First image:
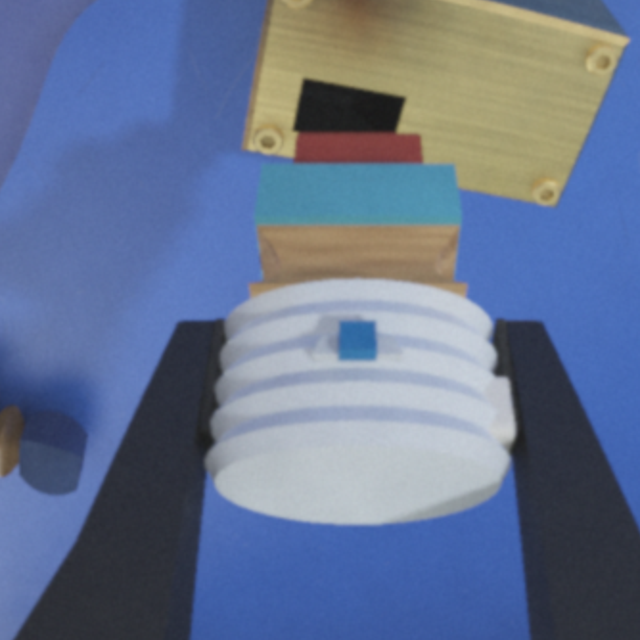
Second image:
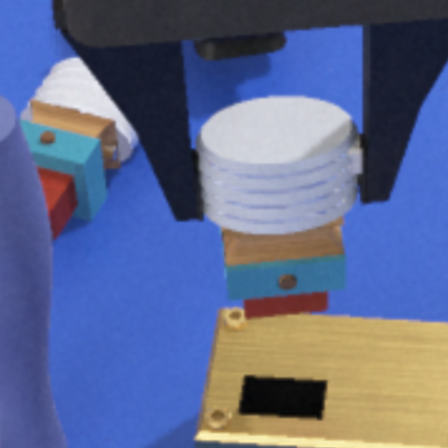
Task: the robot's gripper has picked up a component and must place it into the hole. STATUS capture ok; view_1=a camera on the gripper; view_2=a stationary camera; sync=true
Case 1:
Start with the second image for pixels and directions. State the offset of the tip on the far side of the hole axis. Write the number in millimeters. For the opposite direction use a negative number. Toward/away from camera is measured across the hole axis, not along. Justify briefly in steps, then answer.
The second image: tip at x=284, y=296, hole at x=283, y=397
The first image: tip at x=358, y=159, hole at x=348, y=114
Let g be the gap along the axis, d the offset away from the second image's camera, and s the offset to the right in the second image
s ≈ 1.5 mm
In the second image it looks 25.3 mm out along the axis: 0.64 g + 0.77 d = 25.3
In the first image it looks 7.9 mm out along the axis: 0.5 g - 0.87 d + 0.04 s = 7.9
Solving: g = 29.8 mm, d = 8.1 mm
Answer: +8.1

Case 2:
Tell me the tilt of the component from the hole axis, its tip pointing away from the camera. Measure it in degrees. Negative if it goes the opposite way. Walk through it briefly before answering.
Tip at x=284, y=296
50 mm back along its center line: x=278, y=166
If it were straight, that would be at x=277, y=153
The difference has a component of 13.1 px towards the camera
At about 2.95 px/mm, that's 13.1 / 2.95 = 4.4 mm
Its back end leans asin(4.4 / 50) = 5° that way, so its tip points away from the camera
Answer: +5

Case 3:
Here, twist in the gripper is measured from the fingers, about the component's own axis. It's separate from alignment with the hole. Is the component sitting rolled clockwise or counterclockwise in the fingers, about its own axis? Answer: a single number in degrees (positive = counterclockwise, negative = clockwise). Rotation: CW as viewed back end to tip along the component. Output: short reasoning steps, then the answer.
Across its tip, its midline runs from x=244, y=300 to x=323, y=292
Square in the fingers, that would run from x=244, y=300 to x=323, y=292
So it's rolled about 0°
Answer: 0

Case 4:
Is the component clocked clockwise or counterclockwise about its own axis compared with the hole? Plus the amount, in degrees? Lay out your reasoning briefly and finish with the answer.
Across its tip, its midline runs from x=244, y=300 to x=323, y=292
Matched to the hole, that would run from x=244, y=293 to x=323, y=299
So it's rolled about 13° counterclockwise
Answer: Counterclockwise, 13 deg
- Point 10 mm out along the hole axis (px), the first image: x=348, y=138
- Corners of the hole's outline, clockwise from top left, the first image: x=302, y=77, x=406, y=97, x=391, y=150, x=291, y=131
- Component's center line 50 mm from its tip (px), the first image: x=357, y=400
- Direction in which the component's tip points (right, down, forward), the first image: [0.00, -0.70, 0.72]
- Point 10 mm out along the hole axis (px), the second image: x=281, y=372
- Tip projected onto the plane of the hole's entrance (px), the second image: x=287, y=373
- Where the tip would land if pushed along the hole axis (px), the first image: x=357, y=81

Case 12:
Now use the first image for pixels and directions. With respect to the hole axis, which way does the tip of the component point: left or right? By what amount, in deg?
0 deg

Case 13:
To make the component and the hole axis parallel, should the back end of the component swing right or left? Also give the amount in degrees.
0 deg

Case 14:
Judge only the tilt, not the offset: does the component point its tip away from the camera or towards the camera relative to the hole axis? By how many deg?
Towards, 5 deg

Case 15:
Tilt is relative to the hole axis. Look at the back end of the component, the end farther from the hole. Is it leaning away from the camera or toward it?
Away
